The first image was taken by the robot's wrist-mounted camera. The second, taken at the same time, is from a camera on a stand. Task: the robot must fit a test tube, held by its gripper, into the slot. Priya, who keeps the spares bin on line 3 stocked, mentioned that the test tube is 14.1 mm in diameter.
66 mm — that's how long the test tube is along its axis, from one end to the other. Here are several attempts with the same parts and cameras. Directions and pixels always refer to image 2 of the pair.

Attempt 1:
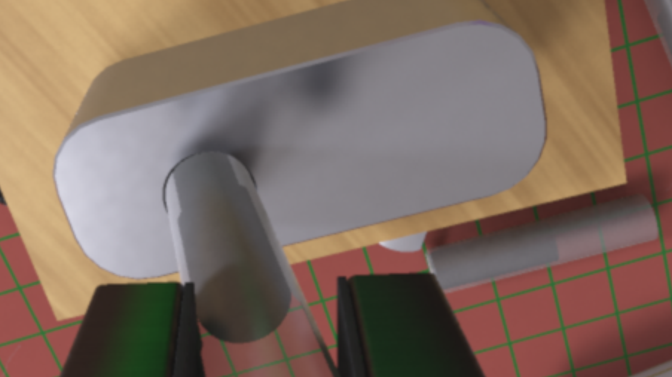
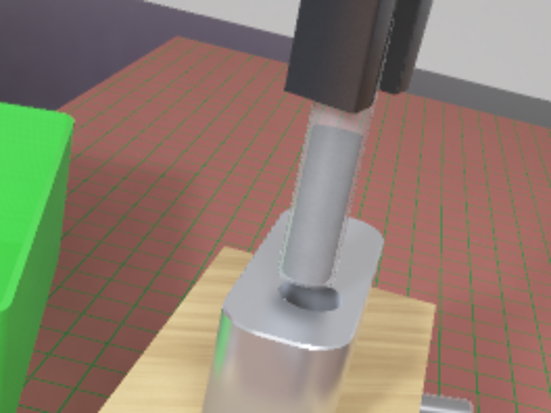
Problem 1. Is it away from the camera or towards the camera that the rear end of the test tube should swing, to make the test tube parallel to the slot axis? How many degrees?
10° towards

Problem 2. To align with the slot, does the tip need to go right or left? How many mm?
2.3 mm right
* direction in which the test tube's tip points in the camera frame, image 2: [-0.22, 0.95, 0.21]
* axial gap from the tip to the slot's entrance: 3.2 mm

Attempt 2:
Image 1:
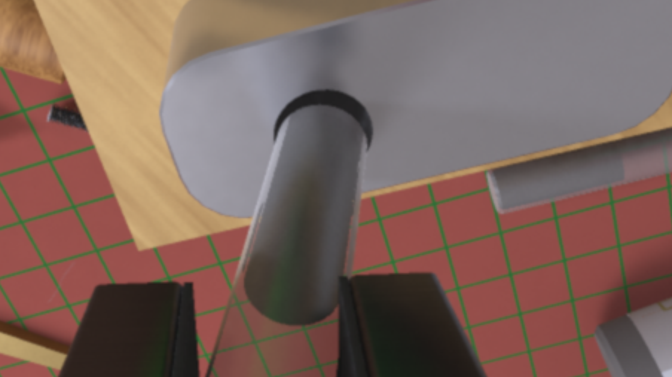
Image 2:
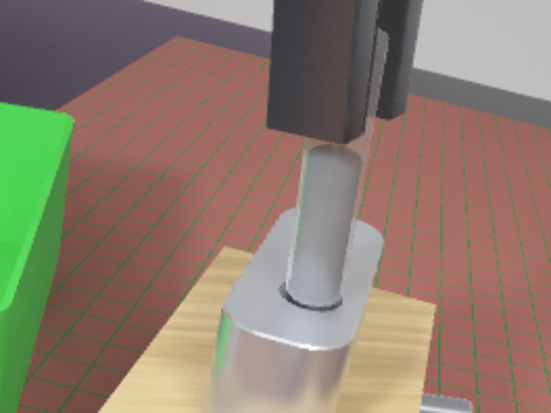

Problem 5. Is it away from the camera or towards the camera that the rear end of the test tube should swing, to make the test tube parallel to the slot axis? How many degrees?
9° away

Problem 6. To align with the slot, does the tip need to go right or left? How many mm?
0.6 mm left
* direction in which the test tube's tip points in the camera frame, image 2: [-0.14, 0.84, 0.52]
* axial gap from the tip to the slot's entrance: 1.3 mm

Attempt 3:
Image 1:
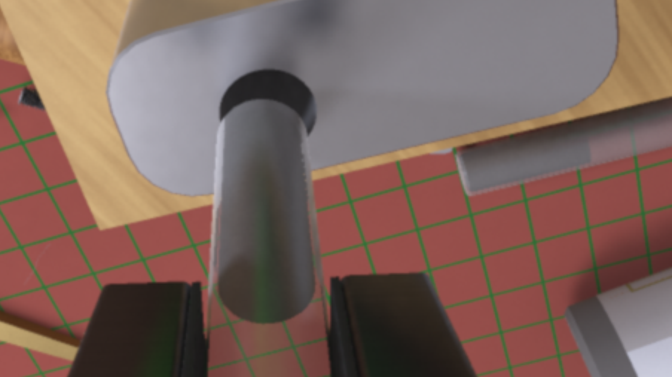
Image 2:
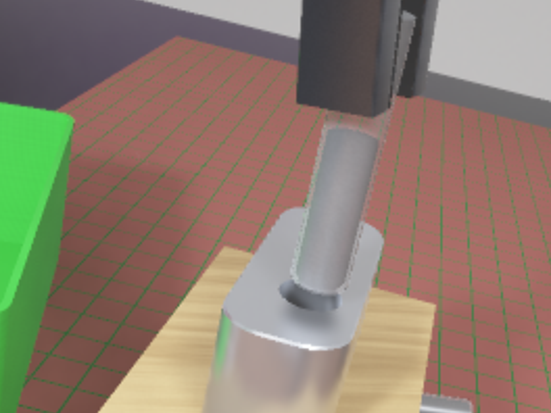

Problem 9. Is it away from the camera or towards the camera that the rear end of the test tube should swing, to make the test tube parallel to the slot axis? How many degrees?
0°

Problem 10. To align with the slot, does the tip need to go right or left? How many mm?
1.1 mm left
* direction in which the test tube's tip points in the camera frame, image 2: [-0.22, 0.90, 0.38]
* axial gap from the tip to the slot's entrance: 4.6 mm

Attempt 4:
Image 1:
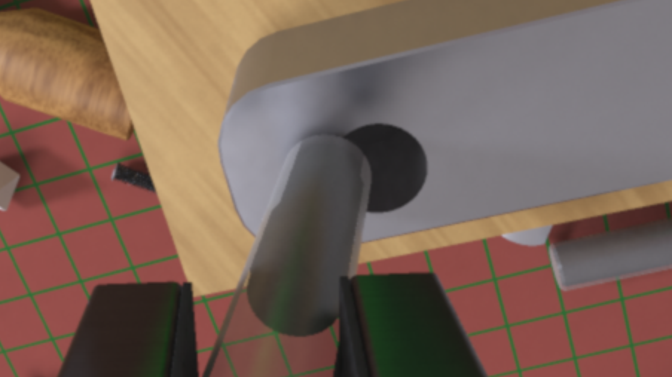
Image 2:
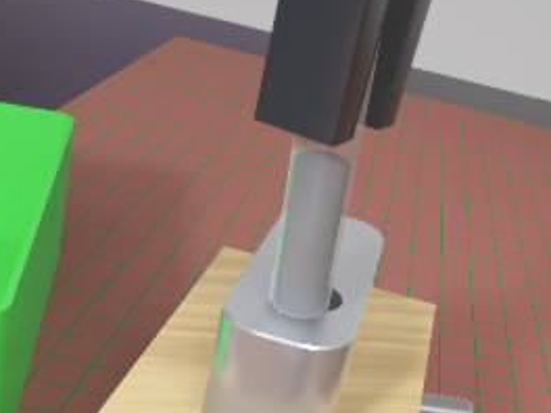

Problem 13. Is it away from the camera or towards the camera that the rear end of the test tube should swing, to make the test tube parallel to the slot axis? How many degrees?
6° away

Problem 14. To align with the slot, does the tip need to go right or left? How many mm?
2.4 mm right
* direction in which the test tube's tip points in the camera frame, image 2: [-0.17, 0.87, 0.47]
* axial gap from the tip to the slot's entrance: 0.9 mm

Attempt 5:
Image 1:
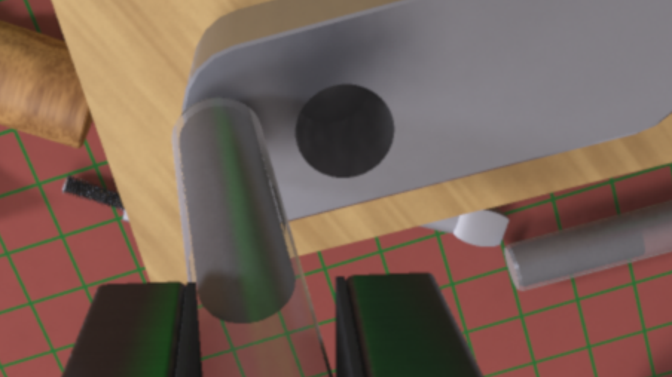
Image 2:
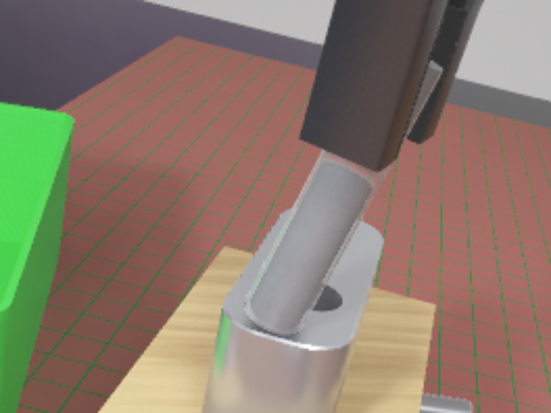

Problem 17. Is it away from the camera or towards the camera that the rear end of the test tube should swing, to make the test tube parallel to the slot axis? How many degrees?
3° towards

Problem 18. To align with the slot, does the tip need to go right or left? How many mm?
7.7 mm right
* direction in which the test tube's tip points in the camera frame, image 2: [-0.45, 0.84, 0.31]
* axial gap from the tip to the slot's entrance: 1.7 mm
